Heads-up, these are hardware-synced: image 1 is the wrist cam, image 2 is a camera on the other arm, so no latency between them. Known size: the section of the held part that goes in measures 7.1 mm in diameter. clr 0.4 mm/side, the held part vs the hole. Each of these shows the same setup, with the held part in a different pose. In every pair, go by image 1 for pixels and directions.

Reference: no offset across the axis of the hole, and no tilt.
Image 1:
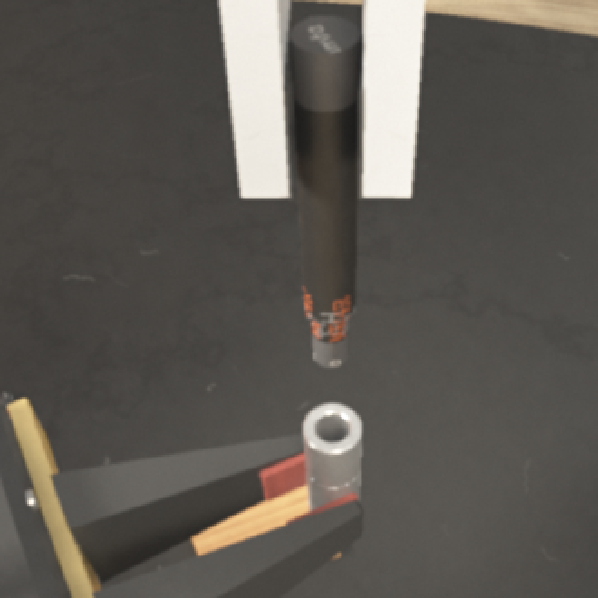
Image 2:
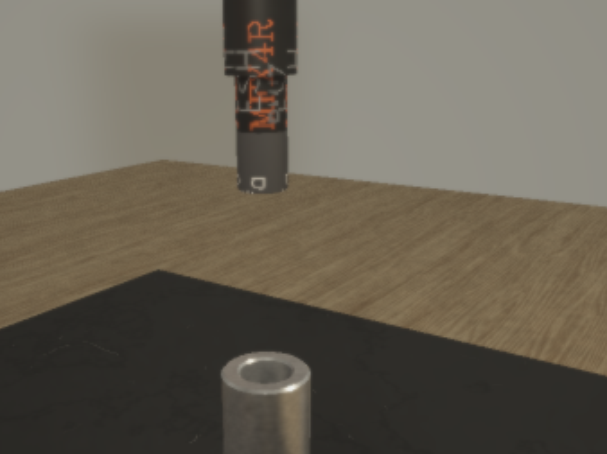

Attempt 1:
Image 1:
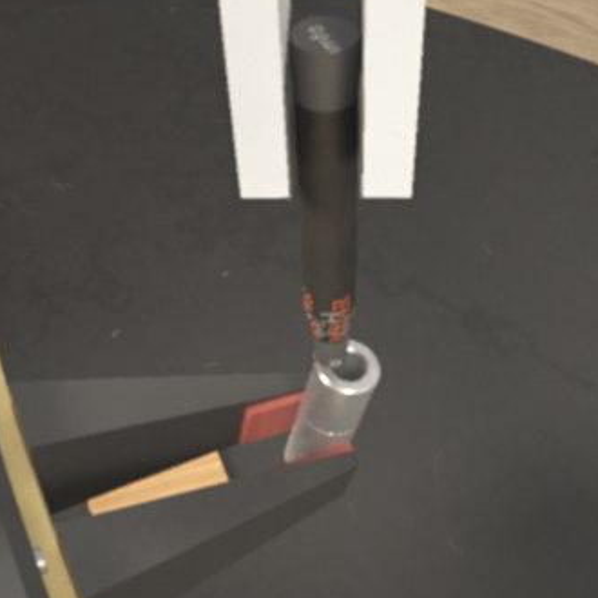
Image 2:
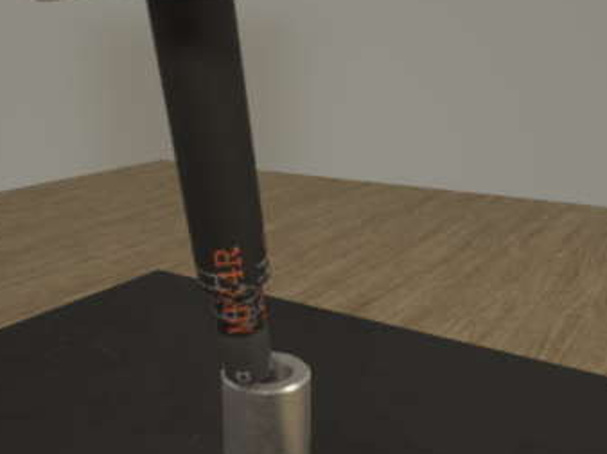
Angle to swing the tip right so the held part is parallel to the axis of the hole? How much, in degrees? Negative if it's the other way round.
-12.2
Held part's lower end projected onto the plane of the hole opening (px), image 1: (329, 359)
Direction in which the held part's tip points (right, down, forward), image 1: [0.00, 0.52, 0.85]

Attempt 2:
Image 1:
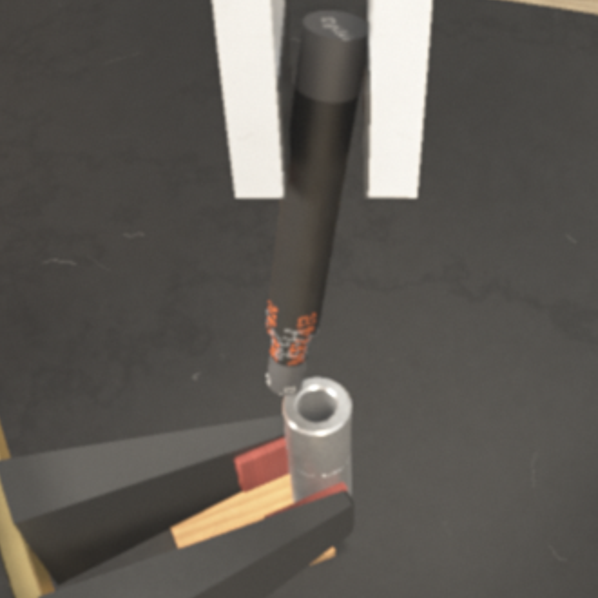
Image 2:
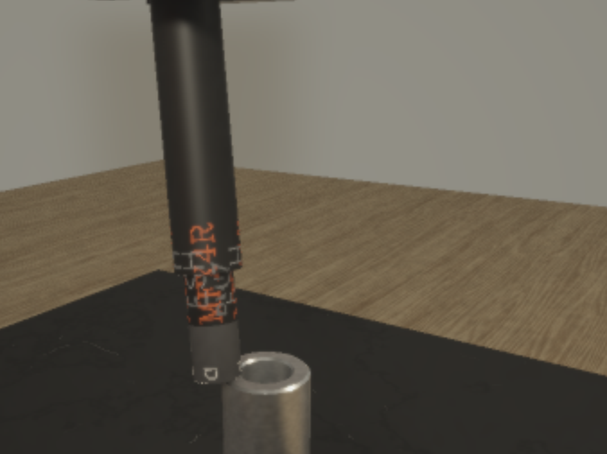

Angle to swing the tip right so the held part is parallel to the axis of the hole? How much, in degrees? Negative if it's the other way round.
8.7

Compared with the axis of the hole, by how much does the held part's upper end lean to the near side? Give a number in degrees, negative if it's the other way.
-7.5

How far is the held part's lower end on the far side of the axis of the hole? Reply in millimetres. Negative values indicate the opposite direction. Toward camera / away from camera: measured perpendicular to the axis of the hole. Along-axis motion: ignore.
5.1
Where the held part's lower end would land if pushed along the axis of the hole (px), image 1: (285, 385)
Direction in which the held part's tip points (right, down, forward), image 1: [-0.14, 0.63, 0.76]
